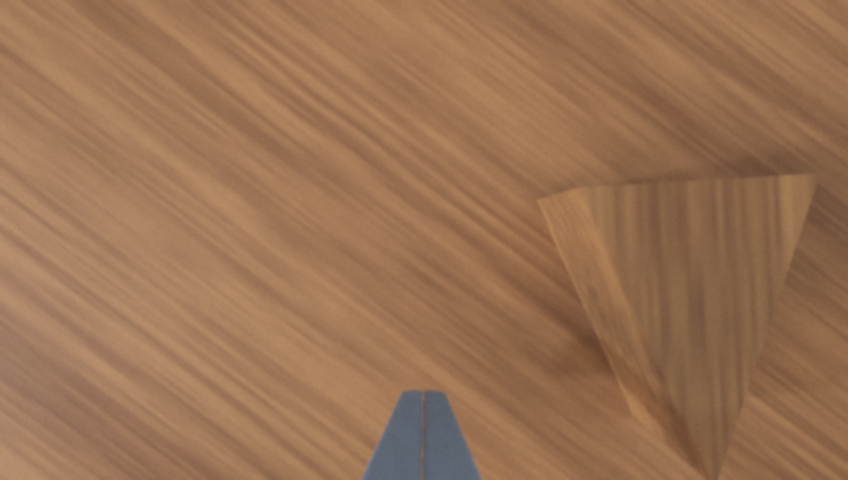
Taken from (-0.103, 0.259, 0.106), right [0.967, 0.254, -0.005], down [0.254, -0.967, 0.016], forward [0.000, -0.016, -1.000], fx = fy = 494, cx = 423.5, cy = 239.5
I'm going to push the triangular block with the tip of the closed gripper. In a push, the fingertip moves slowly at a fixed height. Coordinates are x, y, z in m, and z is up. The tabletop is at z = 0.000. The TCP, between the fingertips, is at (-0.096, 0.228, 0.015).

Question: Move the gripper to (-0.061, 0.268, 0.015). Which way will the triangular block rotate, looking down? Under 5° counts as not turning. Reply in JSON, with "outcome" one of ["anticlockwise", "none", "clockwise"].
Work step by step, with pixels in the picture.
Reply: The push goes from (423, 405) to (664, 240).
In the picture, it goes mostly right.
The center of mass is at (658, 274).
The push's line passes above the center of mass.
Pushing right, above the center of mass, turns it clockwise.
Answer: {"outcome": "clockwise"}
